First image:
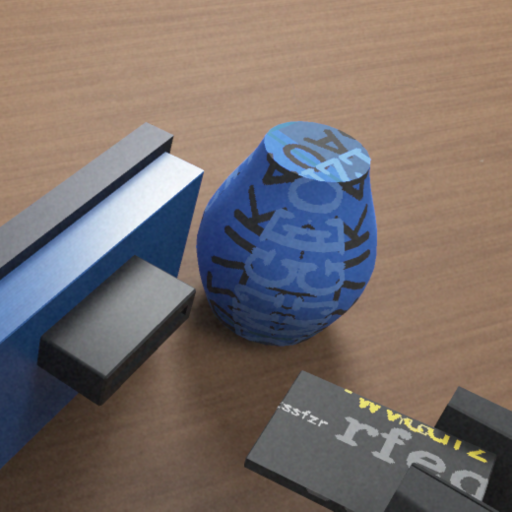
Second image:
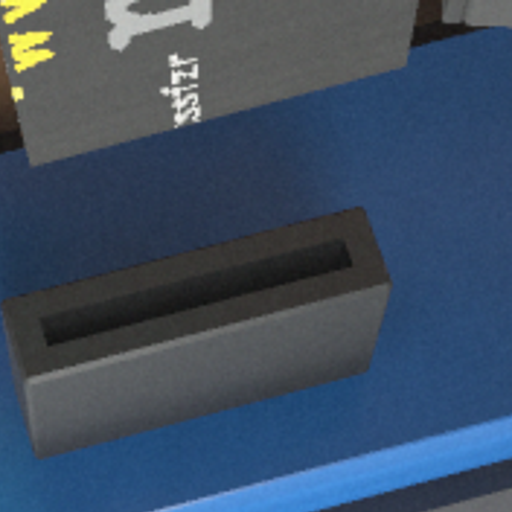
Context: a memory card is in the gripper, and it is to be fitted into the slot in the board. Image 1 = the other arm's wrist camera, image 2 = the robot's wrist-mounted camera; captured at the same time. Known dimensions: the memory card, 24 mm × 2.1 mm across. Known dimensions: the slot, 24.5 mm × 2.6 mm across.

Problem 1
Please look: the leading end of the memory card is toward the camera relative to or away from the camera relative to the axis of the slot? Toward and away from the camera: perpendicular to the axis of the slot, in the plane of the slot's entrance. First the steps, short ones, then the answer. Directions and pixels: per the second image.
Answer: The second image: leading end at [213, 103], slot at [196, 291]
The first image: leading end at [273, 415], slot at [150, 345]
Let g be the gap along the axis, d the offset away from the second image's camera, and s the offset to the right in the second image
s ≈ 0.3 mm
In the second image it looks 11.4 mm out along the axis: 0.51 g + 0.86 d = 11.4
In the first image it looks 22.8 mm out along the axis: 0.96 g + 0.13 d - 0.24 s = 22.8
Solving: g = 24.0 mm, d = -0.9 mm
Answer: toward
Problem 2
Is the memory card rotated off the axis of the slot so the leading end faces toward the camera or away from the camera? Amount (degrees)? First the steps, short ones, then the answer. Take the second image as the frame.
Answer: If it were straight, the memory card would be seen about 37° from end-on
It's seen about 31° from end-on
Its tail end leans 37 - 31 = 6° toward the camera, so its leading end points away from the camera
Answer: away, 6°
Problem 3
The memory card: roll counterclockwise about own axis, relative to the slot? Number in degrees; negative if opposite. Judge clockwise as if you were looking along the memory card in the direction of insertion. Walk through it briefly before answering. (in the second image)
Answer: Across its leading end, its midline runs from [27, 153] to [400, 53]
Matched to the slot, that would run from [29, 160] to [398, 47]
So it's rolled about 2° clockwise
Answer: -2
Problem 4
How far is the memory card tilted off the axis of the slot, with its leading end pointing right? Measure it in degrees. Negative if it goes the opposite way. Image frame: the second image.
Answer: 3
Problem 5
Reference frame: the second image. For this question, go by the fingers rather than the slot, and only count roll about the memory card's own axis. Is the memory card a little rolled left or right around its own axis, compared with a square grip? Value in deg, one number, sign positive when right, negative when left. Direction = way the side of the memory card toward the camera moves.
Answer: 17
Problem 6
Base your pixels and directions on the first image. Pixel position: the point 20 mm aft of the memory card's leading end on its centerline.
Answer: [396, 472]
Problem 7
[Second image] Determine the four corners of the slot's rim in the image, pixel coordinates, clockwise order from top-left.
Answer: [38, 317], [343, 237], [353, 266], [47, 347]
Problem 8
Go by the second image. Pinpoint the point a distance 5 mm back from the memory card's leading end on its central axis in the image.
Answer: [212, 57]
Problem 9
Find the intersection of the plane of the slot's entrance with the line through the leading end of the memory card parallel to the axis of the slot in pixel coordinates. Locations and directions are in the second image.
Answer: [200, 302]
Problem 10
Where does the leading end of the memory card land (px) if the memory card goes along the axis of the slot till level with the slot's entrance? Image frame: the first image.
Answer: [151, 342]
